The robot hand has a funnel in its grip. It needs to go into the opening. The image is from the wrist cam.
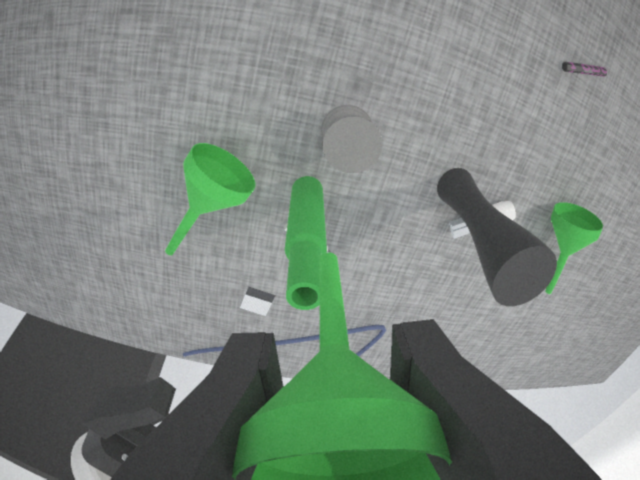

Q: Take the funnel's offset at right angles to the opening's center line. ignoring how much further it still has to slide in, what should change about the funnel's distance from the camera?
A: make it farther
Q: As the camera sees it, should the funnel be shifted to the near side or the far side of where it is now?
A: the far side
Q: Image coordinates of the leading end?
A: (328, 259)
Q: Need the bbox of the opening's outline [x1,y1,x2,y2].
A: [291, 286, 318, 306]
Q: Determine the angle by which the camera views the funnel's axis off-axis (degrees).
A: 37
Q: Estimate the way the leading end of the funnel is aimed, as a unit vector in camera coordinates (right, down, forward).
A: [-0.02, -0.56, 0.83]
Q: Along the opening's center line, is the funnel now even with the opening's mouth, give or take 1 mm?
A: no
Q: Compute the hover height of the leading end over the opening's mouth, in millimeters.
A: 6.8
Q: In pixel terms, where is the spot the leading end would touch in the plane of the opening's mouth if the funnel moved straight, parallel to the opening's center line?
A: (327, 249)
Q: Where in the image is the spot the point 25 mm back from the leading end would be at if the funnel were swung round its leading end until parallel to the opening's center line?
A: (331, 306)
